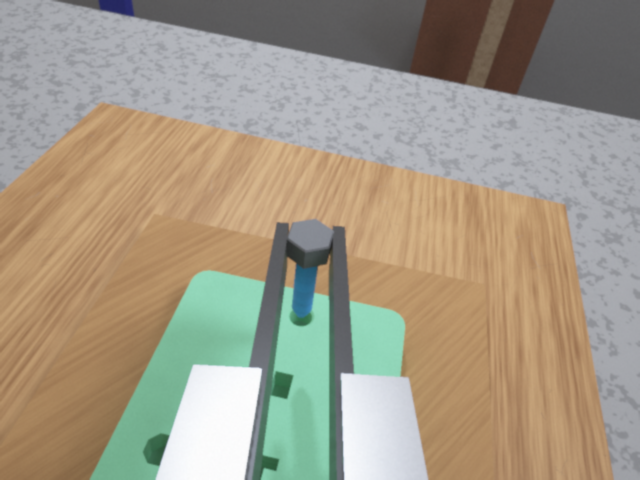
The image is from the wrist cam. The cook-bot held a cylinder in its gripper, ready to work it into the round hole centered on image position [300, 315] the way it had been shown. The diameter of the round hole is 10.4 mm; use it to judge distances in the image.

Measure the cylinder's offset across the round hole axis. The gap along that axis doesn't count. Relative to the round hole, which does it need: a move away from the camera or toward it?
away
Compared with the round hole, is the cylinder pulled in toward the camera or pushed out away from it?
Pulled in
